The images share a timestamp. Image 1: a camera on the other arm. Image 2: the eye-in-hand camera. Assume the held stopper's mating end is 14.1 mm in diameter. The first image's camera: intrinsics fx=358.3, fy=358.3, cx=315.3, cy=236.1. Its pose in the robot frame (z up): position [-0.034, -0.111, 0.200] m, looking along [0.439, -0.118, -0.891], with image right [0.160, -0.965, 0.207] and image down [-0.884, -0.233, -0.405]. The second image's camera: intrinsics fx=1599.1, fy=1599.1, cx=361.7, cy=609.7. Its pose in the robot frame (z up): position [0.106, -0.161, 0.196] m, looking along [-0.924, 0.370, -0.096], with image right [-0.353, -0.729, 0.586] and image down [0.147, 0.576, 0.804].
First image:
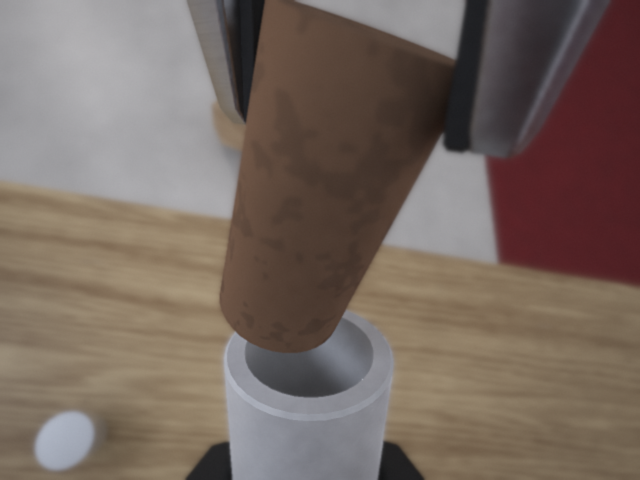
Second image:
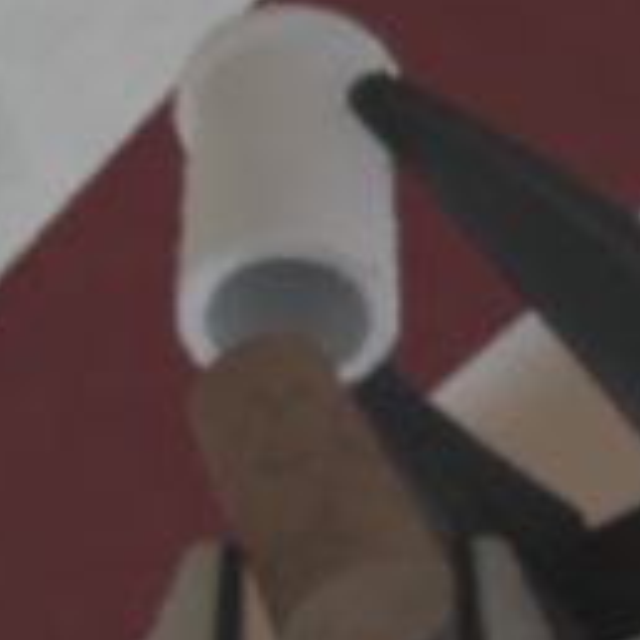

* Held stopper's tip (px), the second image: (261, 390)
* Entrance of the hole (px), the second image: (288, 321)
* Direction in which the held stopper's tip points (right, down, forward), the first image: [-0.29, 0.79, 0.55]
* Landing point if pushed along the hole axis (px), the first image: (280, 347)
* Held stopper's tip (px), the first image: (280, 301)
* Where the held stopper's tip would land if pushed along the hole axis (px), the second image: (262, 340)

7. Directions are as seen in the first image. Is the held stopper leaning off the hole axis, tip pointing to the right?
No
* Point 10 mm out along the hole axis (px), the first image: (312, 270)
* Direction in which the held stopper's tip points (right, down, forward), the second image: [-0.35, -0.75, 0.56]
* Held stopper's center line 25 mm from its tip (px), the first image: (362, 62)
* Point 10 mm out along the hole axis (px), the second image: (287, 403)
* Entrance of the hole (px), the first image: (309, 347)

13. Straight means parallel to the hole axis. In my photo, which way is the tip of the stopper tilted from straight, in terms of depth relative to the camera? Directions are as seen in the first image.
Away from the camera

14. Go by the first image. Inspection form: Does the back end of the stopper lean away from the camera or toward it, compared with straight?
The back end leans 13° toward the camera.
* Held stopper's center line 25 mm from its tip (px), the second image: (361, 603)
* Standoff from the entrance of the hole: 6.2 mm
